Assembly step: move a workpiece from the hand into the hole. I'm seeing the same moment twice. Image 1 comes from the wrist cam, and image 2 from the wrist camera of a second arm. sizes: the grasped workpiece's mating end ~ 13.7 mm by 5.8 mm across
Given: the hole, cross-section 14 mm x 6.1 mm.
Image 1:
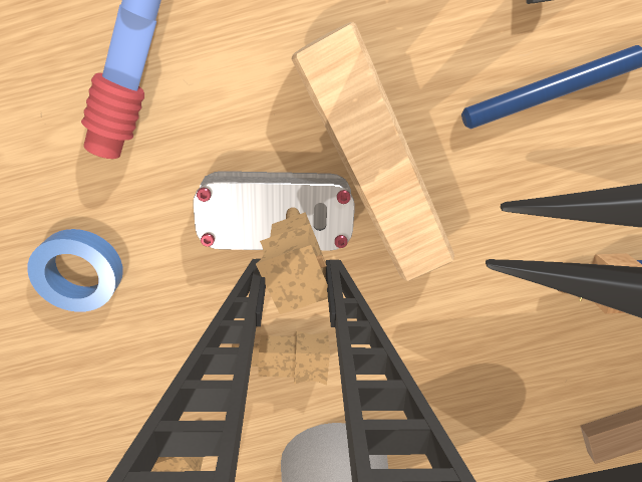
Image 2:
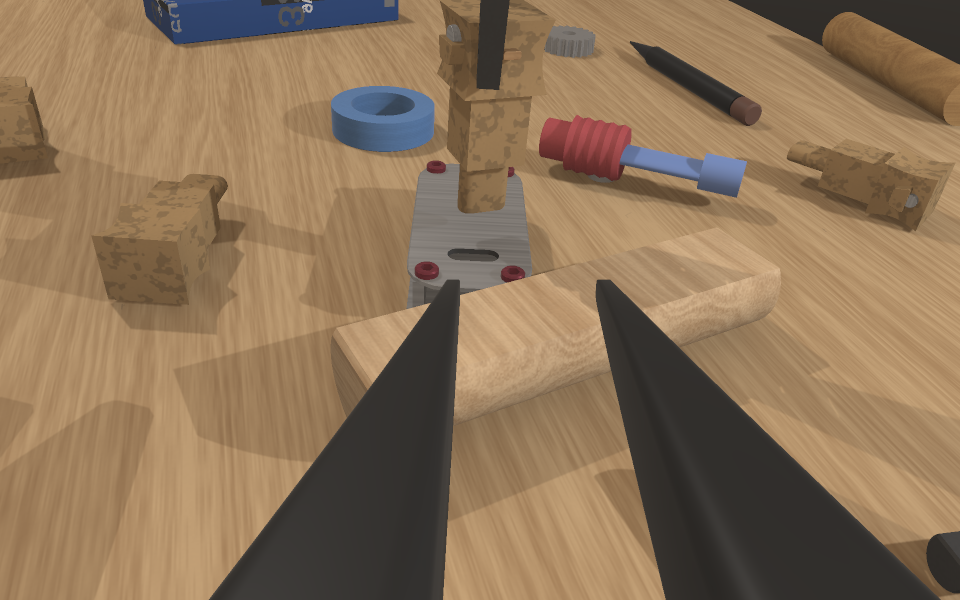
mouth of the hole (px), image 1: [320, 217]
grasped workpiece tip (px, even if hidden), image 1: [296, 220]
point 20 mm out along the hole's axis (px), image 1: [322, 235]
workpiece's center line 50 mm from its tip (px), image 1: [294, 277]
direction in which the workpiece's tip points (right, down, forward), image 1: [-0.04, -0.43, 0.90]
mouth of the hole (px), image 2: [473, 254]
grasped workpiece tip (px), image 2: [481, 207]
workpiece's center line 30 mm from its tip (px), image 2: [489, 101]
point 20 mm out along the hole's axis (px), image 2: [477, 187]
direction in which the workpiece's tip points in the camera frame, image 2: [-0.07, 0.81, 0.58]
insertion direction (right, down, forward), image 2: [-0.06, 0.81, 0.58]
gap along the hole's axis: 9 mm
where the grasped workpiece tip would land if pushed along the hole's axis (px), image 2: [479, 234]
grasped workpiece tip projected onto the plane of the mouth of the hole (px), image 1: [296, 213]
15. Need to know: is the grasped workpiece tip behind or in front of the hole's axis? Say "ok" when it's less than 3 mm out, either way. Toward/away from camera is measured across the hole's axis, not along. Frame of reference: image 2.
behind
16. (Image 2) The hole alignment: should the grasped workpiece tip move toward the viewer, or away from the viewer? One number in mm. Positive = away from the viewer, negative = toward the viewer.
-11
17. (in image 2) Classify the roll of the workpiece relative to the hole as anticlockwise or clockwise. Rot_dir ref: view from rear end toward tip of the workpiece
anticlockwise
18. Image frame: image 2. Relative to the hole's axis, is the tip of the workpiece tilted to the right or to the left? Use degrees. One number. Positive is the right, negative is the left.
-1
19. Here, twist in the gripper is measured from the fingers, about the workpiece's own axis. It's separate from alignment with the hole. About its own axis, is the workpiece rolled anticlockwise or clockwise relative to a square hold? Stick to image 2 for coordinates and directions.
anticlockwise
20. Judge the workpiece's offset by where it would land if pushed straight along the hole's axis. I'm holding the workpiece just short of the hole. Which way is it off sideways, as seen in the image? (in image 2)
Right.
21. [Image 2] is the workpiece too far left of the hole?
no
